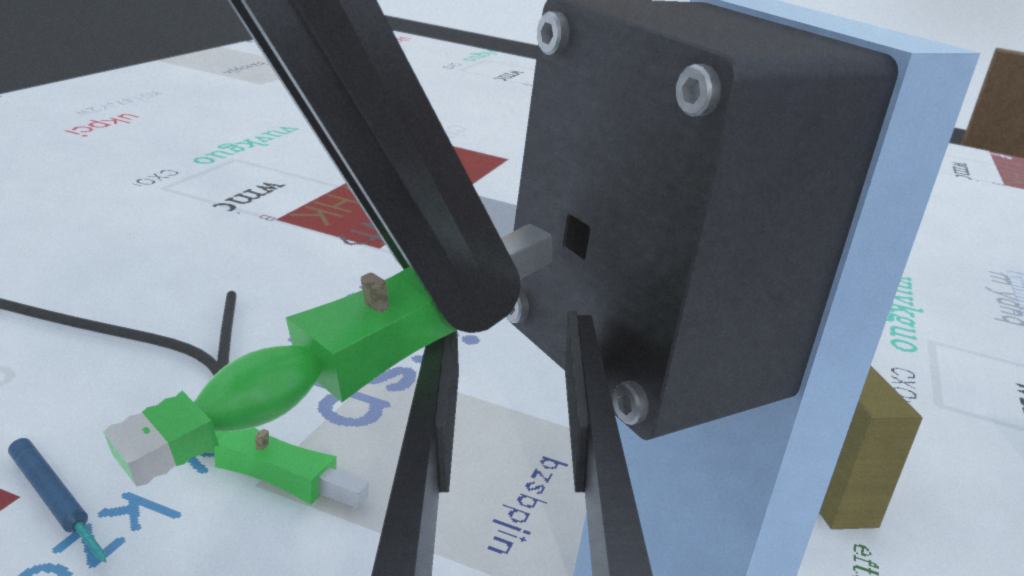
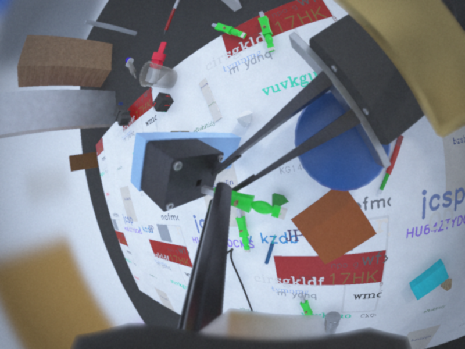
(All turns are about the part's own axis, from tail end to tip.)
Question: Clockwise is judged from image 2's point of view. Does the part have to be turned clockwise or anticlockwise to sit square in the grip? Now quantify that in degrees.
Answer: Anticlockwise, 2.4°
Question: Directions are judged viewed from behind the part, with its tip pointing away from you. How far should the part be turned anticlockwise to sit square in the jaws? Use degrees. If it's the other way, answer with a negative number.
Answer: 2.4
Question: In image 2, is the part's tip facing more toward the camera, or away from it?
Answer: Away
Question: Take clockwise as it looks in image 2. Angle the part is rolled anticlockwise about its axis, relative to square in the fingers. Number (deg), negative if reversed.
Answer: -2.4
